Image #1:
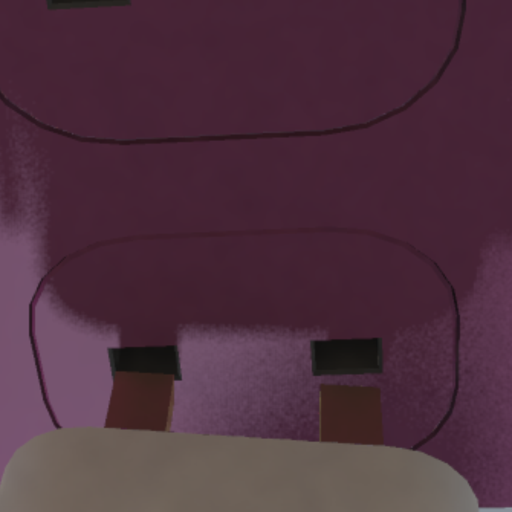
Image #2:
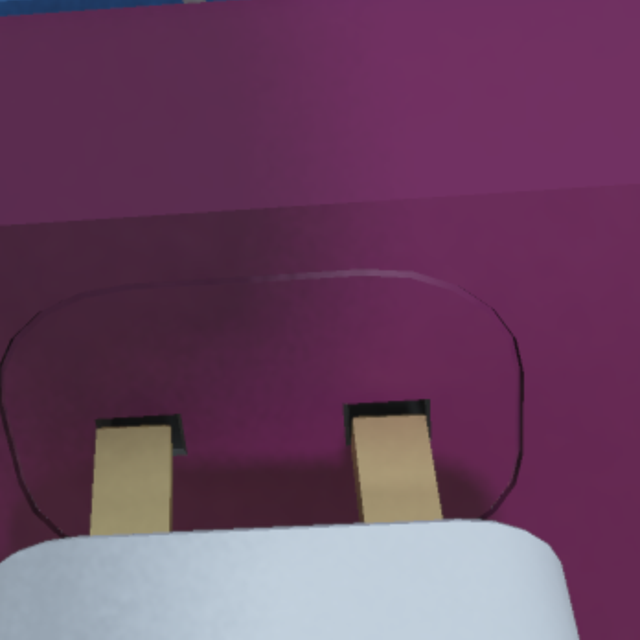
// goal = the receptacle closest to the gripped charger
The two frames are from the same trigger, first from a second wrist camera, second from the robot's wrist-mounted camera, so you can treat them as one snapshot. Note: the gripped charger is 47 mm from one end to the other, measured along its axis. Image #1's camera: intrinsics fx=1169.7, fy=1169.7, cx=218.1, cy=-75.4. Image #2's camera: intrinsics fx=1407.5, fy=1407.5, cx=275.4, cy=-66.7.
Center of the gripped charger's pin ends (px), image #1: [246, 389]
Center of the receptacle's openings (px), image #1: [245, 360]
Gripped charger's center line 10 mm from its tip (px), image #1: [241, 466]
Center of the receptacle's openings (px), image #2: [264, 429]
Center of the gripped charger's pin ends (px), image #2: [261, 432]
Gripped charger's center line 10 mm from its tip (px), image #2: [267, 536]
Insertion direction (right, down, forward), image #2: [0.00, -0.50, 0.86]
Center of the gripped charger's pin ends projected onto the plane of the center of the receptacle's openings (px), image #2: [261, 413]
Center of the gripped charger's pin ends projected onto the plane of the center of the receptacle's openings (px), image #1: [247, 374]

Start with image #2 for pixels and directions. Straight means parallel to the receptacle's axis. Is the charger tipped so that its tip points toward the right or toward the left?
Its tip points toward the left.

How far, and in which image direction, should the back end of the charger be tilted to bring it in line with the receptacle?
3° to the left

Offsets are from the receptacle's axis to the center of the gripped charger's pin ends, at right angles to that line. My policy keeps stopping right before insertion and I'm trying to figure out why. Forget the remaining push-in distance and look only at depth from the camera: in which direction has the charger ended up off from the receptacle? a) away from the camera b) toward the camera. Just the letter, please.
b

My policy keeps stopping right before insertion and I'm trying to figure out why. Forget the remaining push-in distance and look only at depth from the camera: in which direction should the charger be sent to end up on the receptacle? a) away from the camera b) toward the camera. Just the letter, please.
a

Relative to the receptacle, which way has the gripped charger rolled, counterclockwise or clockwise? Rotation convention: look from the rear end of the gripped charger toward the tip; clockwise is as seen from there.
Clockwise

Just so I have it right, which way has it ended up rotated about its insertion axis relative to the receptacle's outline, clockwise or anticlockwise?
Clockwise

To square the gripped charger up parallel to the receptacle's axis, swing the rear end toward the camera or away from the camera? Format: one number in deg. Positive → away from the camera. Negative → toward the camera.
-4

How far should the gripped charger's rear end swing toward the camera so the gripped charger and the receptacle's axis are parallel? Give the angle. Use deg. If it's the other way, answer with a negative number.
4
